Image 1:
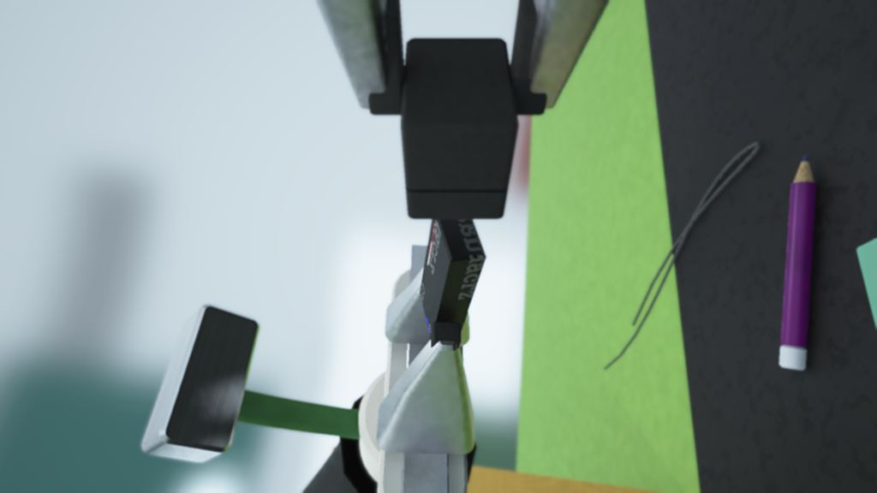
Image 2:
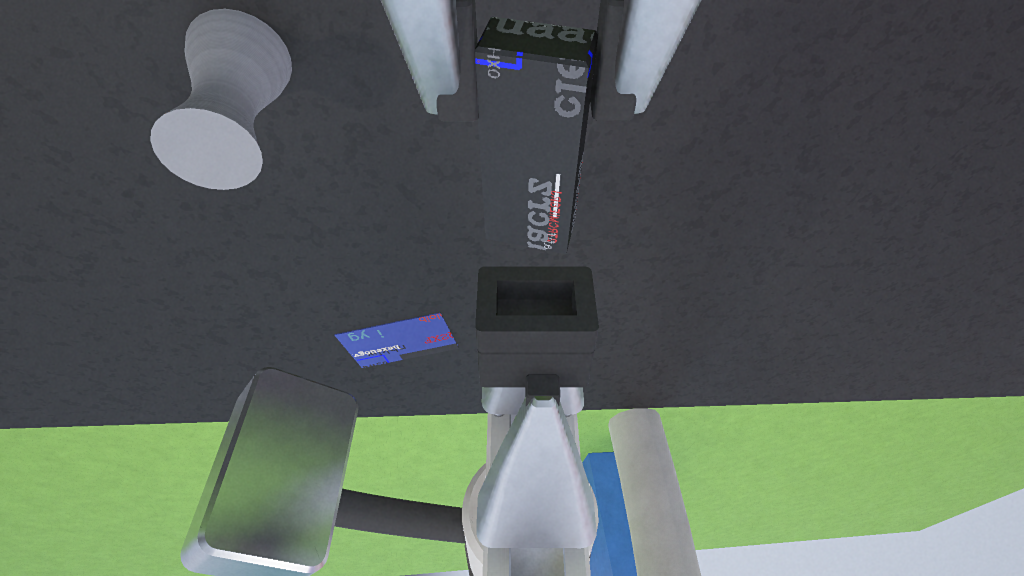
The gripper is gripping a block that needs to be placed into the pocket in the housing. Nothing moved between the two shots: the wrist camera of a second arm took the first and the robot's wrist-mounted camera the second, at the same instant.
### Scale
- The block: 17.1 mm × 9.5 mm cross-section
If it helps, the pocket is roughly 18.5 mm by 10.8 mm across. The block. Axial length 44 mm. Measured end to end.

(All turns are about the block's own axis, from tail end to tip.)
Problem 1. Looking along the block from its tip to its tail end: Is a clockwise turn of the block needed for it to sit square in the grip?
Yes

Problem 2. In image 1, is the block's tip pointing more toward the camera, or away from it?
Toward

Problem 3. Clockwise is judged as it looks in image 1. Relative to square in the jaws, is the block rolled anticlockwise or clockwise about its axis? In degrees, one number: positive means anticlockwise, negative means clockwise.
14

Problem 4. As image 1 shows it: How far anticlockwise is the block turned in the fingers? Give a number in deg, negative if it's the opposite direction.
14
